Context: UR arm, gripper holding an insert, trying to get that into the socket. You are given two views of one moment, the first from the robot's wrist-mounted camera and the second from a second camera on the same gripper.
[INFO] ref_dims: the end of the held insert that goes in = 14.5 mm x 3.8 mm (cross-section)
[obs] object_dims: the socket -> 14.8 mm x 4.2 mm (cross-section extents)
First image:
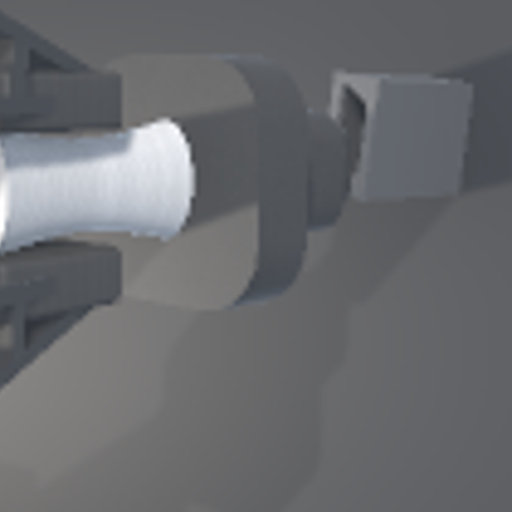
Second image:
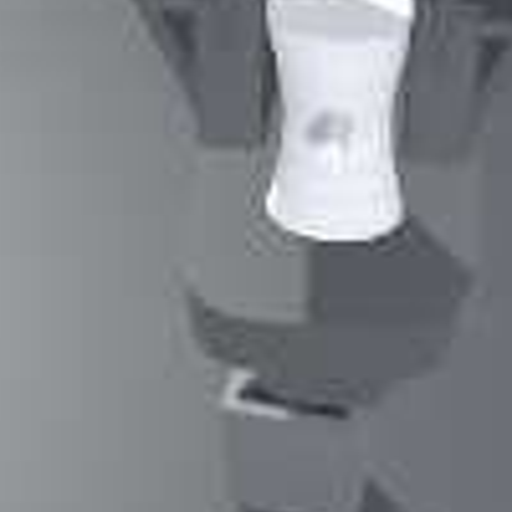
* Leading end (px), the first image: (340, 166)
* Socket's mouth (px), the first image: (348, 135)
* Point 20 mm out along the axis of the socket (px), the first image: (270, 135)
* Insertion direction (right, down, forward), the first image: [0.72, 0.03, 0.69]
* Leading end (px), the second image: (329, 392)
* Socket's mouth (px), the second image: (295, 392)
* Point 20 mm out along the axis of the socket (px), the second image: (291, 311)
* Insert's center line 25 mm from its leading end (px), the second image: (332, 286)
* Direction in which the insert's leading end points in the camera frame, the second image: [-0.08, 0.72, 0.69]
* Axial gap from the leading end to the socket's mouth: 1.5 mm
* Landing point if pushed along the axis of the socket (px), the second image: (329, 397)
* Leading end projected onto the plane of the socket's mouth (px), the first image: (346, 166)

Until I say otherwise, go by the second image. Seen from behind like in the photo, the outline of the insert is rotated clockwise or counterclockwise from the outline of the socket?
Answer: counterclockwise

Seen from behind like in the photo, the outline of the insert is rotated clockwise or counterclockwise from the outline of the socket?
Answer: counterclockwise

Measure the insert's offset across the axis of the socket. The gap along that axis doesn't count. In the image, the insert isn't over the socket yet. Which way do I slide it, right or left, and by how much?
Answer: Left, 4.8 mm

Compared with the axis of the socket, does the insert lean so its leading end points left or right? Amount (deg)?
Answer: 1° left

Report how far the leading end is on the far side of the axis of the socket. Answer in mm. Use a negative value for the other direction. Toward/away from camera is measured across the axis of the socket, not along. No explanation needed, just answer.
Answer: -1.1

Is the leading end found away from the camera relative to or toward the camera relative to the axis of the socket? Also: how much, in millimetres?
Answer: 1.1 mm toward

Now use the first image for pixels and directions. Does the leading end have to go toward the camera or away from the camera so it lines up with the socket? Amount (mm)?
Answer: 0.7 mm toward
